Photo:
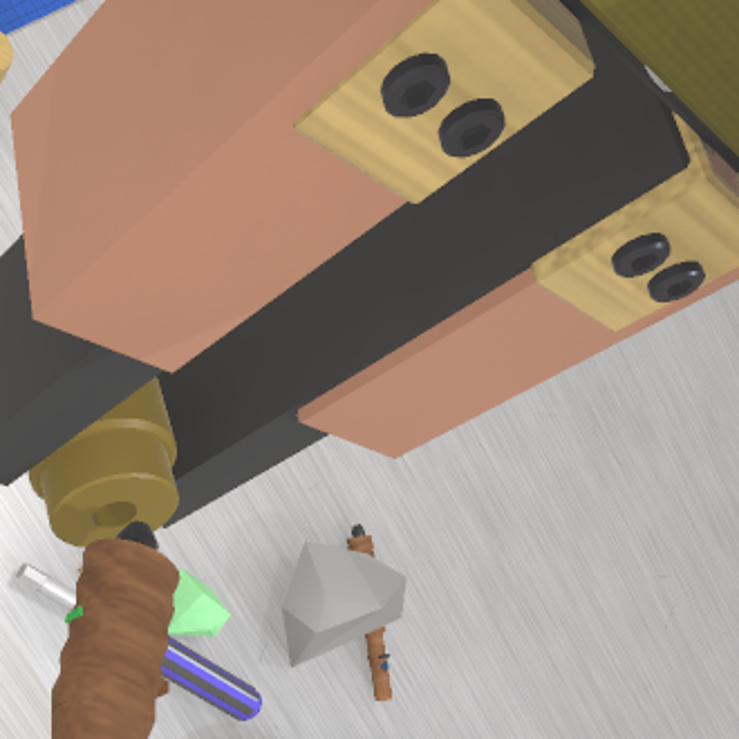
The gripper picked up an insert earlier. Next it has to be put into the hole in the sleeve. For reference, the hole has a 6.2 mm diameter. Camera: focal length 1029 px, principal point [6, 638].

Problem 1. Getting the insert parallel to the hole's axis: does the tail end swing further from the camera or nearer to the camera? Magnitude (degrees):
8 degrees further
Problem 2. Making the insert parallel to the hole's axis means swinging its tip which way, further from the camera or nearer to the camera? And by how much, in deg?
8 degrees nearer
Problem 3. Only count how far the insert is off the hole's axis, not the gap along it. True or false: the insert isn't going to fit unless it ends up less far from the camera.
False
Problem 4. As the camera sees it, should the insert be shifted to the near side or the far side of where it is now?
the far side
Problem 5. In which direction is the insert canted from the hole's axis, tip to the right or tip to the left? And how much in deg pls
20 degrees right
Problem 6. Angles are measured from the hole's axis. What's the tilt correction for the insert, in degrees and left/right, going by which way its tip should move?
20° left
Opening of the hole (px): [114, 514]
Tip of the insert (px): [139, 528]
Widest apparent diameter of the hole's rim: 46 px
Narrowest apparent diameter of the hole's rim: 24 px
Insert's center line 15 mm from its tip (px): [120, 624]
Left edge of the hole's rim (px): [92, 520]
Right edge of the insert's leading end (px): [151, 529]
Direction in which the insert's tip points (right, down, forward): [0.22, -0.85, 0.48]
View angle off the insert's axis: 54 degrees
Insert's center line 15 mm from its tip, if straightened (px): [164, 628]
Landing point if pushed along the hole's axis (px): [133, 506]
